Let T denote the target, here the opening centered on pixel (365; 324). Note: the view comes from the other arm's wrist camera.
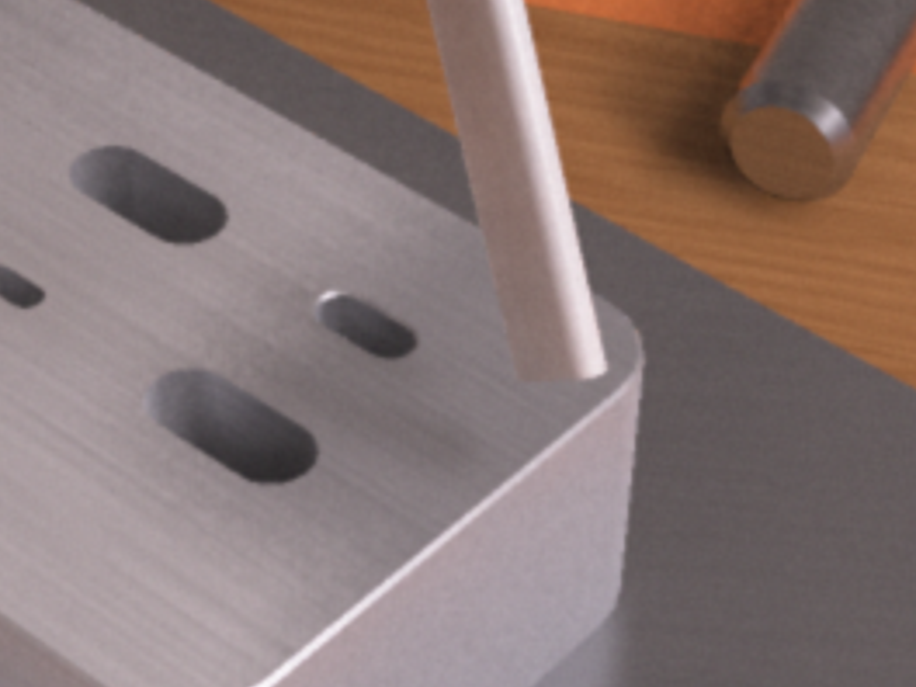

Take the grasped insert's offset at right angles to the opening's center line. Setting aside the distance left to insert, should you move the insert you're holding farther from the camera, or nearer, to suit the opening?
Farther
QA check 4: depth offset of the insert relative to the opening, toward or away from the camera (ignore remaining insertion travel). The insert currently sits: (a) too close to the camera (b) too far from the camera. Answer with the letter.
a
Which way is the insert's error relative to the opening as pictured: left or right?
Right
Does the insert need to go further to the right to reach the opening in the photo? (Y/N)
N
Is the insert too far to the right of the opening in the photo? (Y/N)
Y
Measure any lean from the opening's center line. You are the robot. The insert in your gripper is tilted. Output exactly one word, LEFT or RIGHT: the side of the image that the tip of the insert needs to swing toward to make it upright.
LEFT
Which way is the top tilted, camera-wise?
Away from the camera.
